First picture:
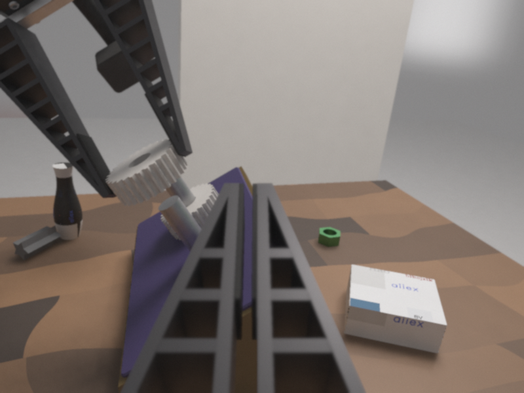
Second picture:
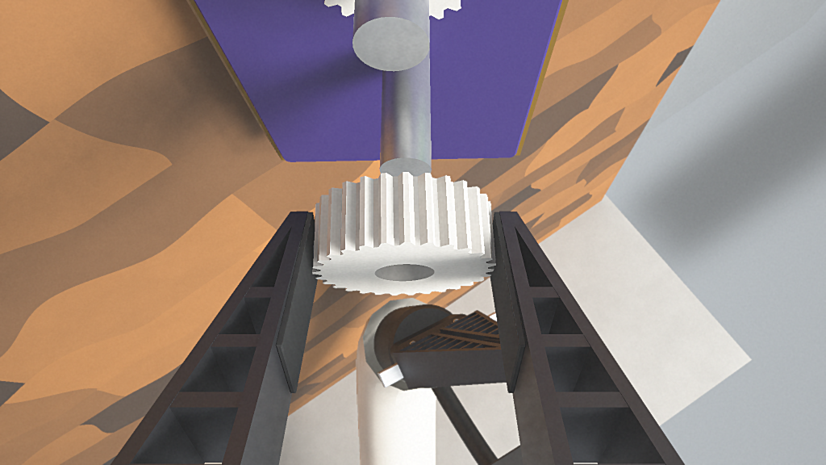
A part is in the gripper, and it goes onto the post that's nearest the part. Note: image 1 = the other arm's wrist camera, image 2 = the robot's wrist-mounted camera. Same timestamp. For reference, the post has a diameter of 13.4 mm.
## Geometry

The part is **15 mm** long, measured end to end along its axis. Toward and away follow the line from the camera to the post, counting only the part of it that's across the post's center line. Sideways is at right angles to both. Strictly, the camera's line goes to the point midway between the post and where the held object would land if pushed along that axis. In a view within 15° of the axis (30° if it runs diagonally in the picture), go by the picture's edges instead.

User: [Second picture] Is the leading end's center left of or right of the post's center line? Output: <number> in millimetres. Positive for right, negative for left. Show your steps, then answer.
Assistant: Leading end at (403, 212), post at (405, 170)
Gap along the axis ≈ 13.4 mm
Pushed straight on, it lands at (403, 164)
Its miss has a component of 1.9 px left
Scale that way ≈ 3.89 px/mm
Offset = 1.9 / 3.89 = 0.5 mm
Answer: -0.5
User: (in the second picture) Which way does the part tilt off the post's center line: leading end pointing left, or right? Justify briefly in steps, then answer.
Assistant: Leading end at (403, 212)
10 mm back along its center line: (404, 251)
If it were straight, that would be at (402, 251)
The difference has a component of 1.2 px right
At about 4.22 px/mm, that's 1.2 / 4.22 = 0.3 mm
Its rear end leans asin(0.3 / 10) = 2° that way, so its leading end points left
Answer: left
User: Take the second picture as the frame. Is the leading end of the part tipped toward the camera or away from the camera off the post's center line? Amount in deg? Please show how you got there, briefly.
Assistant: Leading end at (403, 212)
10 mm back along its center line: (404, 251)
If it were straight, that would be at (402, 251)
The difference has a component of 0.0 px toward the camera
At about 1.36 px/mm, that's 0.0 / 1.36 = 0.0 mm
Its rear end leans asin(0.0 / 10) = 0° that way
Answer: 0 degrees
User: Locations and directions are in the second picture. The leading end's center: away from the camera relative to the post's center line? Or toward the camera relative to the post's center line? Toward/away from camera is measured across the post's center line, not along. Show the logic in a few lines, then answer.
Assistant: The second picture: leading end at (403, 212), post at (405, 170)
The first picture: leading end at (154, 182), post at (168, 202)
Let g be the gap along the axis, d the offset away from the second picture's camera, and s the offset to the right in the second picture
s ≈ -0.5 mm
In the second picture it looks 10.2 mm out along the axis: 0.88 g + 0.47 d = 10.2
In the first picture it looks 13.7 mm out along the axis: 0.94 g - 0.33 d - 0.1 s = 13.7
Solving: g = 13.4 mm, d = -3.3 mm
Answer: toward
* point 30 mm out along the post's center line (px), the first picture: (137, 160)
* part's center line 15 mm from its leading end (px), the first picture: (139, 160)
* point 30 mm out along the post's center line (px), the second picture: (404, 282)
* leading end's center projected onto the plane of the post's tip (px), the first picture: (167, 200)
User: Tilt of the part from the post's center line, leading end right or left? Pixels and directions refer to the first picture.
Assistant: left
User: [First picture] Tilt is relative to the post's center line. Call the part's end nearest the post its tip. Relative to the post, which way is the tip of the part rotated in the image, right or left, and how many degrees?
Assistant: Left, 2 degrees
